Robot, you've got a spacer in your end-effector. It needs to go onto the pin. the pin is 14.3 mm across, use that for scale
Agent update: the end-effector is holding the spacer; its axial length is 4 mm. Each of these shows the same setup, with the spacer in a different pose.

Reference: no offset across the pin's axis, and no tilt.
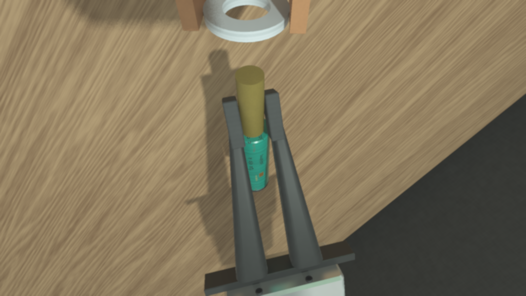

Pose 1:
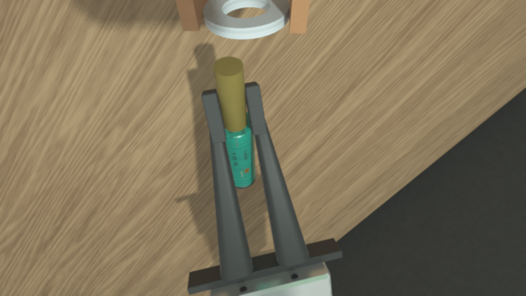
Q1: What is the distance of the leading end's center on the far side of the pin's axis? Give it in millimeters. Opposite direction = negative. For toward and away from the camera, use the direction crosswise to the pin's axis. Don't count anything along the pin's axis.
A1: -1.5

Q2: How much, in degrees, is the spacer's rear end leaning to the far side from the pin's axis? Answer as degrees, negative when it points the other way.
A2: 5
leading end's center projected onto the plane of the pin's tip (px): (249, 66)
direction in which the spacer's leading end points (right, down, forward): [0.05, 0.63, 0.77]

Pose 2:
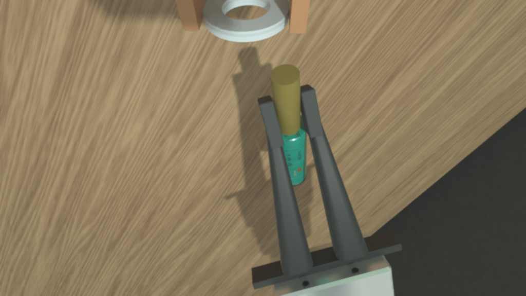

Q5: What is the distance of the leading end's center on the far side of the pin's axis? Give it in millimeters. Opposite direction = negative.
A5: 3.1

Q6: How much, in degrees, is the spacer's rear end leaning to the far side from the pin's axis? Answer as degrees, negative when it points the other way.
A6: 3
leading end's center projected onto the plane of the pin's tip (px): (257, 74)
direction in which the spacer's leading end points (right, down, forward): [0.04, 0.57, 0.82]

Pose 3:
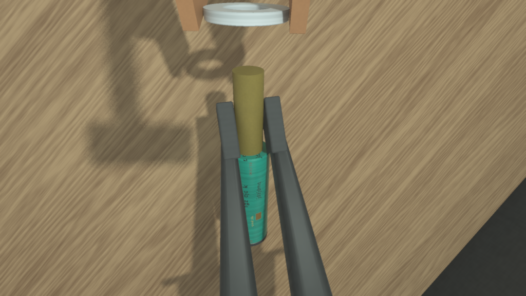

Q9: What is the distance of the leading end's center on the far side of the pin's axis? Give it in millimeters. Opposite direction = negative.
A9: -1.7

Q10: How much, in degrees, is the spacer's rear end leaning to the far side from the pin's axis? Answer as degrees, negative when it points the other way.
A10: 0
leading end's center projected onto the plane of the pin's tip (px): (247, 71)
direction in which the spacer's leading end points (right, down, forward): [-0.02, 0.84, 0.54]

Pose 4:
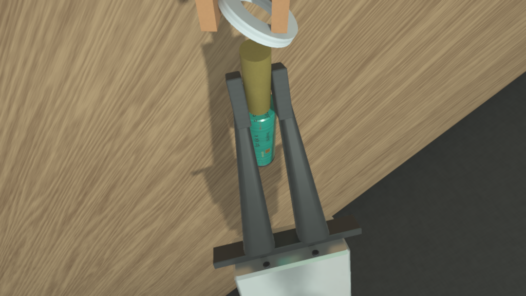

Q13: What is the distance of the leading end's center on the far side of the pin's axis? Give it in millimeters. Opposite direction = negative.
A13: 2.6

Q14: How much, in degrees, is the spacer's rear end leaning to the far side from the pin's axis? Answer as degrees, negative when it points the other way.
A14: 7
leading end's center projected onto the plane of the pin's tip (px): (257, 45)
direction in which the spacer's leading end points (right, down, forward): [-0.47, 0.51, 0.72]

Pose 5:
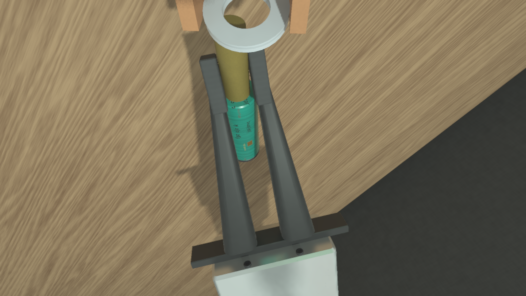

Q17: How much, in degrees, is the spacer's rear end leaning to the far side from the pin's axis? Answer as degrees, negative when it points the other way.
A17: -15
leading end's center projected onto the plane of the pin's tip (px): (247, 25)
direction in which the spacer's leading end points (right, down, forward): [0.03, 0.23, 0.97]

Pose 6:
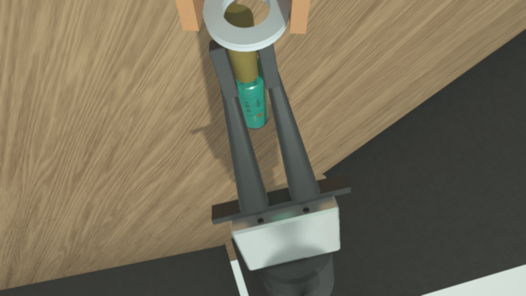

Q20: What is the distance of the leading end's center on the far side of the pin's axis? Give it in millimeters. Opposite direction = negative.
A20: -3.5

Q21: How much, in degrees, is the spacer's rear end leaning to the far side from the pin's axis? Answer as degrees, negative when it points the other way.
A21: 0
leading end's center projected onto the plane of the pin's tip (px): (248, 23)
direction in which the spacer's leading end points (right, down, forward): [0.05, 0.28, 0.96]
